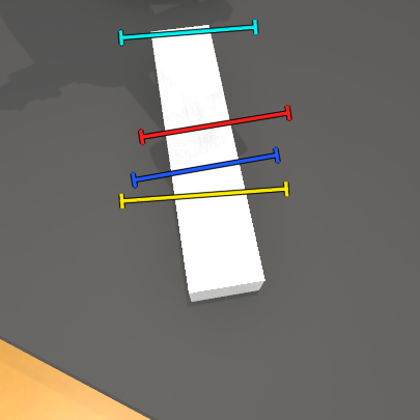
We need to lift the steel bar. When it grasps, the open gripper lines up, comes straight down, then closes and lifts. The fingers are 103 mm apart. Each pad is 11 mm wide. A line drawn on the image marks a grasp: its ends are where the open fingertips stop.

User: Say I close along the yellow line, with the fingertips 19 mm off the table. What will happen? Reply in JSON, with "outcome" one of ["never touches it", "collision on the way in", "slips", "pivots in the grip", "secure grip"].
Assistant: {"outcome": "pivots in the grip"}
